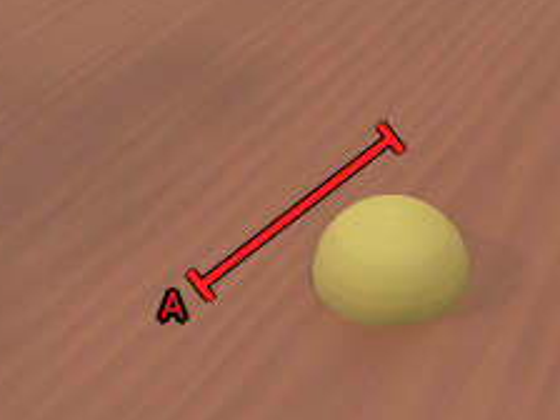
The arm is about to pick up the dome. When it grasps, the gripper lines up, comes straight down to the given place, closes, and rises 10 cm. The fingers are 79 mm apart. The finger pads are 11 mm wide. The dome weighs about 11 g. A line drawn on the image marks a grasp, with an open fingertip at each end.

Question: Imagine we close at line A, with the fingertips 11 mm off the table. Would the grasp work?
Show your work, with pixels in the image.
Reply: Open fingertips: (200, 285) and (390, 138)
Way in: clear.
Between the pads: nothing. They close 4 mm to the side of it.
Answer: No
